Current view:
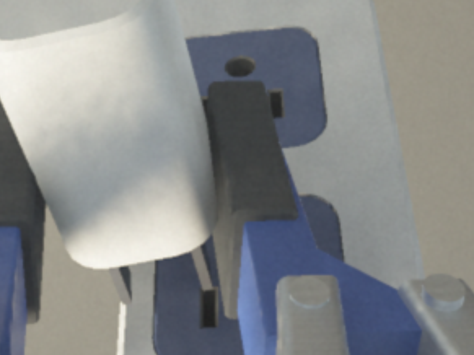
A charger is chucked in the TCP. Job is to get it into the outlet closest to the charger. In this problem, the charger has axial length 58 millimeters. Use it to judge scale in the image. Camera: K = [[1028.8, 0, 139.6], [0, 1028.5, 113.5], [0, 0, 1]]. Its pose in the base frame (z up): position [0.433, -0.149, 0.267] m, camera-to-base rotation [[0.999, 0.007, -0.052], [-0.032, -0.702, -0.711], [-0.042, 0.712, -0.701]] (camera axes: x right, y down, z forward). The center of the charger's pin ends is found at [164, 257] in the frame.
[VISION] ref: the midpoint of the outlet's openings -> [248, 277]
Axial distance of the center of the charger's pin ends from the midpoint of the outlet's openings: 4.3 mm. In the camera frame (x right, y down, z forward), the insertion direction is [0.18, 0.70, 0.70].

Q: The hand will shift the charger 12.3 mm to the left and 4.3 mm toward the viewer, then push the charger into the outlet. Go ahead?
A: Not yet. That move goes the wrong way. Tilt the charger's tail end 3° to the right and 3° toward the viewer, pivoting on its tip. Turn it 5° clockwise, as seen from its tail end. Move the charger 12.3 mm to the right and 4.3 mm toward the viewer. Then slide it straight in.

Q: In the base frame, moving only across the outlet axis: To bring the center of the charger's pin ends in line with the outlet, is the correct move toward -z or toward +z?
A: +z

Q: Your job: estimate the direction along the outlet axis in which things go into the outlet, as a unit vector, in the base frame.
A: [0.15, -0.99, 0.00]

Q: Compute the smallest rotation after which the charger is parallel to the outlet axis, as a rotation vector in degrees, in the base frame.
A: [3, 0, -3]

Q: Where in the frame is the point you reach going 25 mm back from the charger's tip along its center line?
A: [127, 147]

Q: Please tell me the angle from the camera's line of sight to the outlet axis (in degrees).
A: 36

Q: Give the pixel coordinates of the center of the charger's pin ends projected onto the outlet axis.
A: [245, 261]

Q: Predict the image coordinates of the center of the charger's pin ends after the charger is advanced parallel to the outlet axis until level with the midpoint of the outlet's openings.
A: [169, 273]
